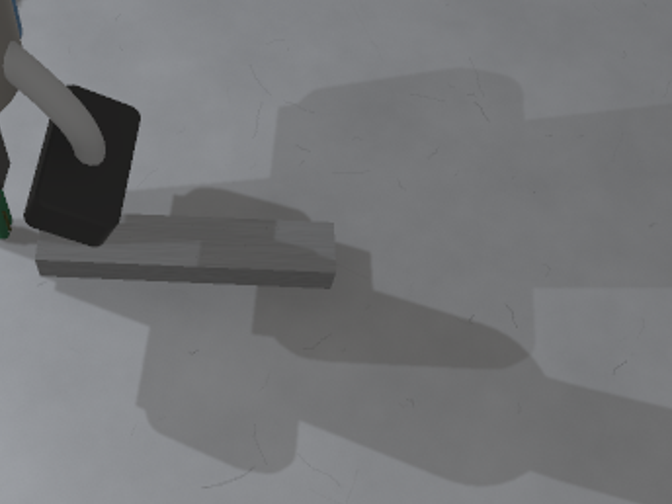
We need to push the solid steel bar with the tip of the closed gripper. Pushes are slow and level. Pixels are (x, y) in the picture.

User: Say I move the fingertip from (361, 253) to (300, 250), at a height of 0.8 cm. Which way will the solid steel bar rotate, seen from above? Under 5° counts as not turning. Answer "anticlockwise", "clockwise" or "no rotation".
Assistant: no rotation
